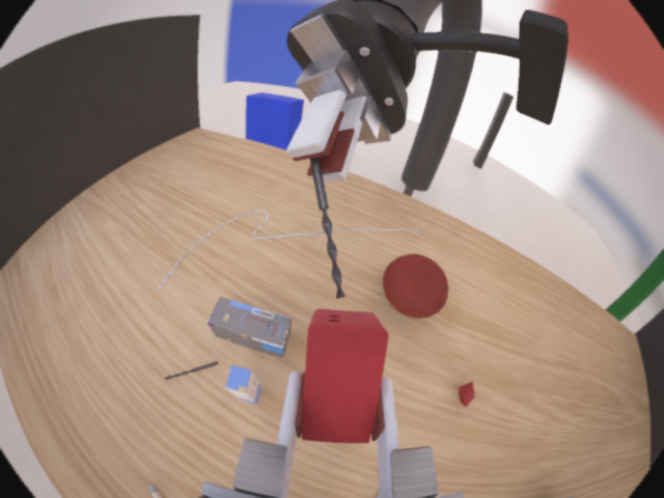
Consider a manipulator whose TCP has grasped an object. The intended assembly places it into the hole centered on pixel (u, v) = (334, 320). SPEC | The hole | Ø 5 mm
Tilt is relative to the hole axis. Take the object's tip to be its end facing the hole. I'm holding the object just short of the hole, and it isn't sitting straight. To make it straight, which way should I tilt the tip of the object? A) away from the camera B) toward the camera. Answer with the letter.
B

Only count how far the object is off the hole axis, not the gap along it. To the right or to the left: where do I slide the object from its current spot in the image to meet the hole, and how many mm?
To the left, 2 mm

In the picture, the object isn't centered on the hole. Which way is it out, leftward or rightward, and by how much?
Rightward, 2 mm

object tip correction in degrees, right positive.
-15.4

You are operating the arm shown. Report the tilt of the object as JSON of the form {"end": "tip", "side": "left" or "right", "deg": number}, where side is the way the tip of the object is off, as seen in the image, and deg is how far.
{"end": "tip", "side": "right", "deg": 15.4}

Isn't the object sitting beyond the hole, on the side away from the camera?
Yes

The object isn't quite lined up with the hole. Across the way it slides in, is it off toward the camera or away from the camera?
away

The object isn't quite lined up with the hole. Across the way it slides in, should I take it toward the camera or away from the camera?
toward
